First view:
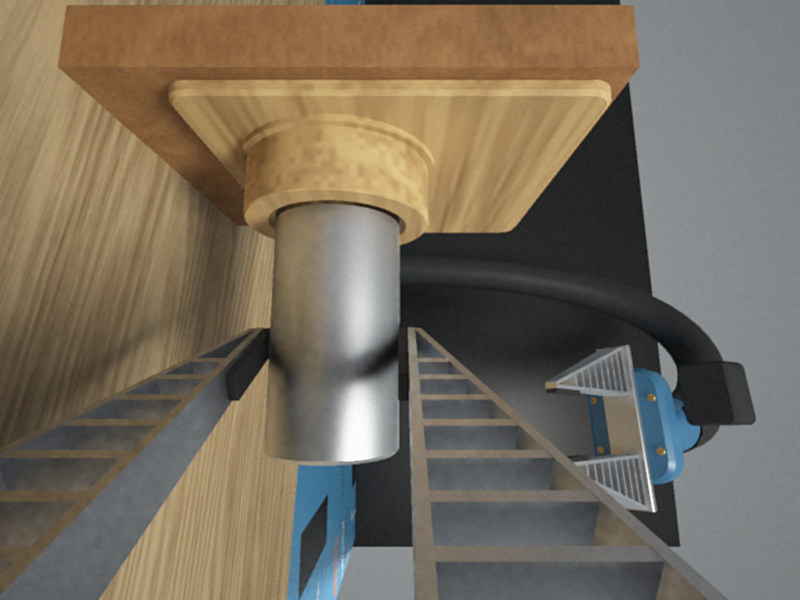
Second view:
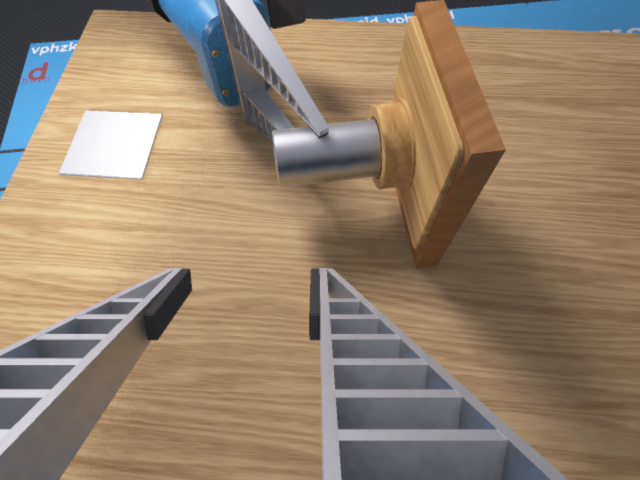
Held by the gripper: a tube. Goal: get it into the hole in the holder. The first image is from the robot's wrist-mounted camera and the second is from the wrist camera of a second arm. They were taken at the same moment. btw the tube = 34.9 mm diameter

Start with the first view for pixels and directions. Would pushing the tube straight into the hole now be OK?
Yes. It's lined up and straight, so guide it straight in.
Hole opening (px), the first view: (338, 226)
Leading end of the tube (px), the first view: (338, 227)
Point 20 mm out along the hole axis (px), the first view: (336, 295)
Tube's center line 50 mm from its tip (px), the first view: (334, 405)
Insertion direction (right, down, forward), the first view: [0.00, -0.99, 0.16]
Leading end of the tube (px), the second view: (374, 148)
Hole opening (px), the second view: (375, 148)
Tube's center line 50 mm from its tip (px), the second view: (294, 157)
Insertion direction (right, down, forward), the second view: [0.99, -0.12, 0.05]
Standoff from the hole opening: 0.2 mm
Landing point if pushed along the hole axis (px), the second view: (375, 148)
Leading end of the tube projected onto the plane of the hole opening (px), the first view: (338, 226)
